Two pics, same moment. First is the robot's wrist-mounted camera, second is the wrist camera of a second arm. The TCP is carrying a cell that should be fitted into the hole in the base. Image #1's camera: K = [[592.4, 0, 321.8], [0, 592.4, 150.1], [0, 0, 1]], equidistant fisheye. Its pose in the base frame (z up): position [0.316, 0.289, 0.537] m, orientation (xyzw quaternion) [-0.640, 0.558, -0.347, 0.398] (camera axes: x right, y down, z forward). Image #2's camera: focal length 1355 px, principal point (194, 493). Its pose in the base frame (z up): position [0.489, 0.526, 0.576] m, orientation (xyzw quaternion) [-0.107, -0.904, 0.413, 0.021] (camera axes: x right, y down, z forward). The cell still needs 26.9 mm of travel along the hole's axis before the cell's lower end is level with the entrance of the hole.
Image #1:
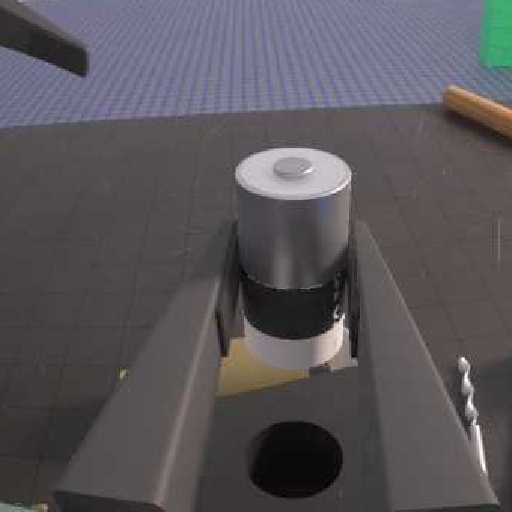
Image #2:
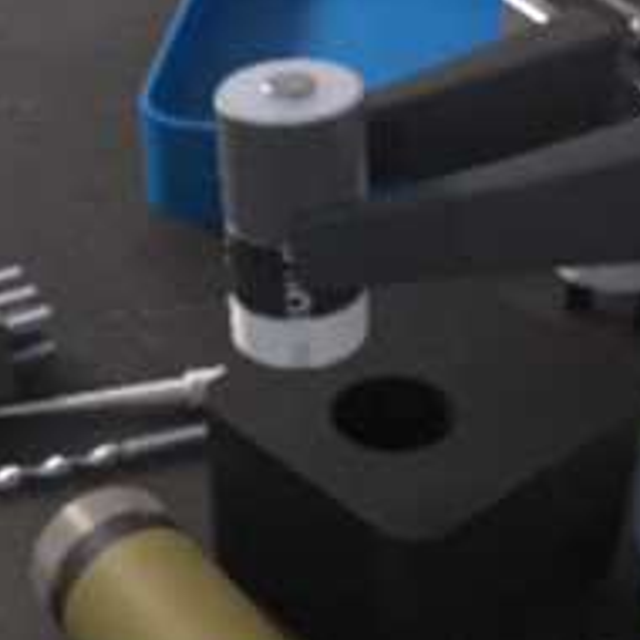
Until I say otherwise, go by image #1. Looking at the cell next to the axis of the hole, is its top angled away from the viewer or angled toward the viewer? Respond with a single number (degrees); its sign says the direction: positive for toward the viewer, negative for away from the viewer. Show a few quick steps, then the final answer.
If it were straight, the cell would be seen about 46° from end-on
It's seen about 47° from end-on
Its top leans 47 - 46 = 1° away from the viewer, so its lower end points toward the viewer
Final answer: -1
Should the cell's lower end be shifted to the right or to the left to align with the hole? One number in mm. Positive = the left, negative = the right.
1.8
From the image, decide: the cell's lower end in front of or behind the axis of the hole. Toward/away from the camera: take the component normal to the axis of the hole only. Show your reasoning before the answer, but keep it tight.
Image #1: lower end at (294, 336), hole at (293, 458)
Image #2: lower end at (300, 330), hole at (393, 412)
Let g be the gap along the axis, d the offset away from image #1's camera, and s the offset to the right in image #1
s ≈ 1.8 mm
In image #1 it looks 32.7 mm out along the axis: 0.56 g + 0.83 d - 0.01 s = 32.7
In image #2 it looks 15.1 mm out along the axis: 0.79 g - 0.33 d + 0.52 s = 15.1
Solving: g = 26.8 mm, d = 21.3 mm
Final answer: behind
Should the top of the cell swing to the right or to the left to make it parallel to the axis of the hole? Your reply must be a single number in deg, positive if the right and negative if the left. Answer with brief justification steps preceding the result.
Lower end at (294, 336)
50 mm back along its center line: (293, 170)
If it were straight, that would be at (288, 173)
The difference has a component of 5.2 px to the right
At about 4.49 px/mm, that's 5.2 / 4.49 = 1.2 mm
Its top leans asin(1.2 / 50) = 1° that way, so its lower end points to the left
Final answer: -1
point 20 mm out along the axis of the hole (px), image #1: (291, 414)
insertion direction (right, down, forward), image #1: [0.00, 0.90, 0.44]
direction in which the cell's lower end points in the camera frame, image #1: [-0.02, 0.91, 0.42]
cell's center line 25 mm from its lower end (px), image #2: (295, 217)
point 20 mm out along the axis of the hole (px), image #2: (397, 334)
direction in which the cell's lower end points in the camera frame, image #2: [0.09, 0.76, 0.65]
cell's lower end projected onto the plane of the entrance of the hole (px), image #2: (300, 437)
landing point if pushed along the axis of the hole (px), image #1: (296, 399)
